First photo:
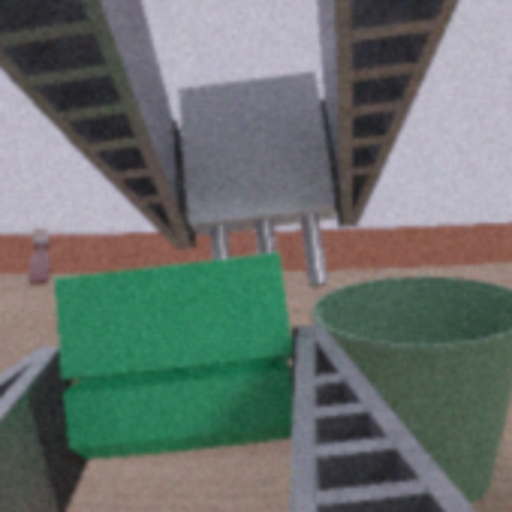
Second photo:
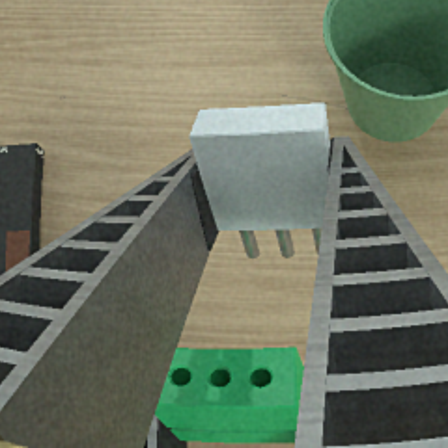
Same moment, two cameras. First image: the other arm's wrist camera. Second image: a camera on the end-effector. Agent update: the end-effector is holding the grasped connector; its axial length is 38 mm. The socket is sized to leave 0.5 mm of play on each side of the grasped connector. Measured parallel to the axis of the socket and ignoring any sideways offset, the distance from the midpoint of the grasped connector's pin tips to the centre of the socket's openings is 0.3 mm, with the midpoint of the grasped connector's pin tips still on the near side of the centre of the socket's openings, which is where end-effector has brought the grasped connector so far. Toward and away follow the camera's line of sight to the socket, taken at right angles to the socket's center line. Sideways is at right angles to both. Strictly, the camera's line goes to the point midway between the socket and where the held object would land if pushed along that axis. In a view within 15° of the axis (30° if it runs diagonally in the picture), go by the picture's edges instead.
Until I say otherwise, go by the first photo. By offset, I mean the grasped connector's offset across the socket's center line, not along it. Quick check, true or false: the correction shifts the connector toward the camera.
True
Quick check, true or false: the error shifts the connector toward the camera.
False
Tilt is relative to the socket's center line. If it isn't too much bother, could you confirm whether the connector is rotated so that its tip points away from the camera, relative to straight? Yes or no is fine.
No
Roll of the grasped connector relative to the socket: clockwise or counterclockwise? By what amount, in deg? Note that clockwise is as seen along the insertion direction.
2° clockwise
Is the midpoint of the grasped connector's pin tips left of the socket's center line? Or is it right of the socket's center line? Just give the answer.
Right
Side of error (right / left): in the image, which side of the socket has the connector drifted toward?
Right
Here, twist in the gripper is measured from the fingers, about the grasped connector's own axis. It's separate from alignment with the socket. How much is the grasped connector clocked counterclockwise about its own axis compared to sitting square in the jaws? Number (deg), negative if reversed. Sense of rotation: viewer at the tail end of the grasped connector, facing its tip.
0
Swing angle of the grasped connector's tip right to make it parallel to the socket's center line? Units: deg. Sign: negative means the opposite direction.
+1
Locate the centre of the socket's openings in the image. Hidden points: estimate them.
[172, 273]
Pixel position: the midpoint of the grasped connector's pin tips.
[271, 291]
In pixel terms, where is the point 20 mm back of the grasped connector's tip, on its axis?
[258, 180]
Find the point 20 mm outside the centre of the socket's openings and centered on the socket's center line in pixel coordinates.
[158, 133]
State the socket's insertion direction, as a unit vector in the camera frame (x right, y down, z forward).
[0.14, 0.94, -0.32]
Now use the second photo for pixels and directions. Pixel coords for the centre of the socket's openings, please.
[219, 376]
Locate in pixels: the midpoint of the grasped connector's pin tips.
[287, 252]
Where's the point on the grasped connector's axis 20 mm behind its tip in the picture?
[272, 189]
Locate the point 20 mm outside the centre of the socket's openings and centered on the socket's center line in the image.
[187, 326]
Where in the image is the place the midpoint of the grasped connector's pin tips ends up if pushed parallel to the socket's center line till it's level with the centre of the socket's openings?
[288, 253]
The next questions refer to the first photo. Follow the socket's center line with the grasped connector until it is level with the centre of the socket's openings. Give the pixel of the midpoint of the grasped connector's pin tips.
[272, 292]
